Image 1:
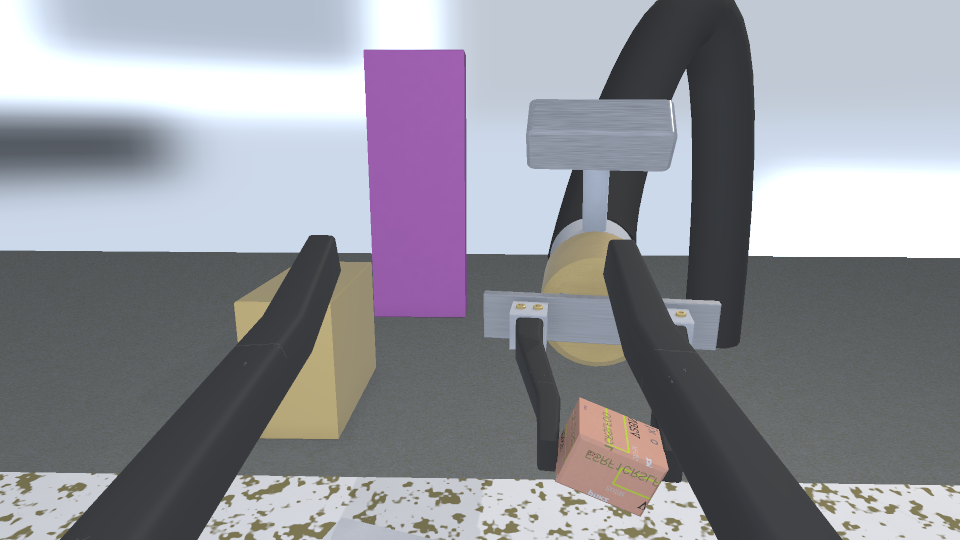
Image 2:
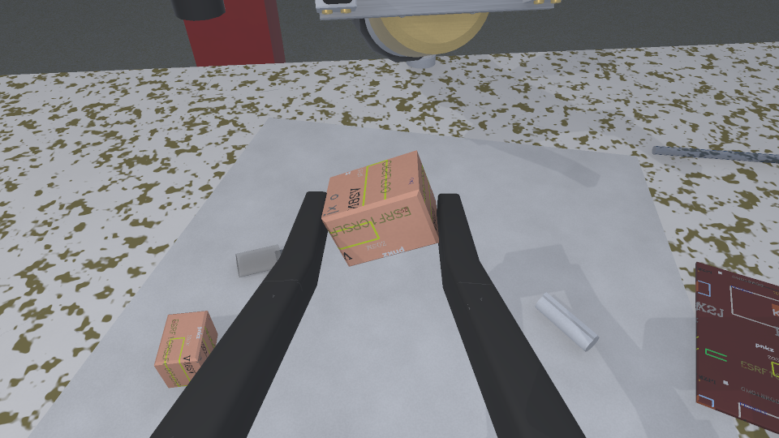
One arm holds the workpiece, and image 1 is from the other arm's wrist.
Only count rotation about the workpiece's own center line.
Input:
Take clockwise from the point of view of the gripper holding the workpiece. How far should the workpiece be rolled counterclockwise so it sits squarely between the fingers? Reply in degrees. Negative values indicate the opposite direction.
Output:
-21

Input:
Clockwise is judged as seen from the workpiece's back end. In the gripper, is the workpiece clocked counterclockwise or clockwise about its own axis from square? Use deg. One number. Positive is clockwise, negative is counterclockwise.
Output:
-21

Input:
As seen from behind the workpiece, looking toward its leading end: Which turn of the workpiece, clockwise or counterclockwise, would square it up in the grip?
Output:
Clockwise

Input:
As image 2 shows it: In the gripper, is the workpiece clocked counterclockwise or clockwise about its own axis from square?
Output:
Counterclockwise
